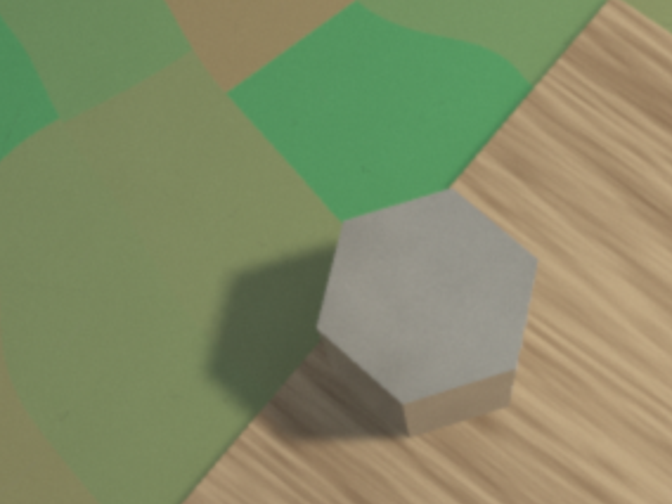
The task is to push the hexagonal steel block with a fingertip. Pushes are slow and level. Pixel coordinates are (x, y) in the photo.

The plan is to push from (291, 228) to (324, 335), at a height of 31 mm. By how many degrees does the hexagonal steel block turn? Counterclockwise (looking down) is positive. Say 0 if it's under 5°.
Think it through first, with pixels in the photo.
In the photo, it goes mostly down.
The center of mass is at (430, 318). Projected to the push's height, it's at (429, 302).
The push's line passes left of the center of mass.
Pushing down, left of the center of mass, turns it counterclockwise.
Answer: 21
